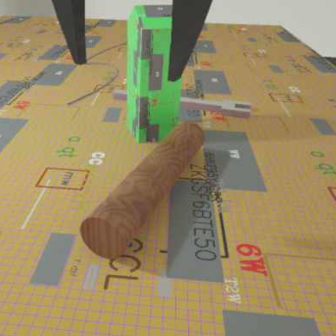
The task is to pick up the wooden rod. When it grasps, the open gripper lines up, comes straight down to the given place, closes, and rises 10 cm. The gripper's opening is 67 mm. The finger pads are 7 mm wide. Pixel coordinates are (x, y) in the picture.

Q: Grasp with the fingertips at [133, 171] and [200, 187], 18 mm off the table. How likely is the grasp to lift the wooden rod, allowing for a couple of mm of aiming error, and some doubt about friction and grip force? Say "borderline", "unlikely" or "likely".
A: likely
